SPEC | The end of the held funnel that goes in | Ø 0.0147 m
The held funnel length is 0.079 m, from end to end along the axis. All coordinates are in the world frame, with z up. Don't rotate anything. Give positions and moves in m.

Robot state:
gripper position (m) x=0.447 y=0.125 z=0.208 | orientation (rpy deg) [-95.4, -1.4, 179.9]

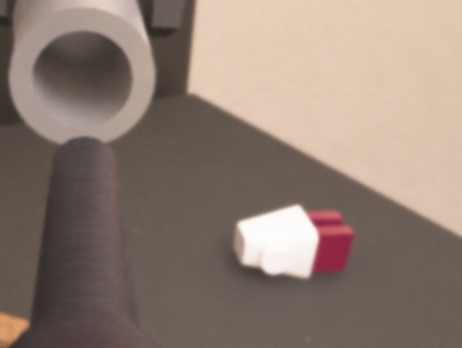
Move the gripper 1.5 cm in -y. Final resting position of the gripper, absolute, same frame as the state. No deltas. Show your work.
Now at x=0.447 y=0.125 z=0.208
Move by x=0.000 y=-0.015 z=0.000
x: 0.447 + 0.000 = 0.447
y: 0.125 - 0.015 = 0.110
z: 0.208 + 0.000 = 0.208
Answer: x=0.447 y=0.110 z=0.208
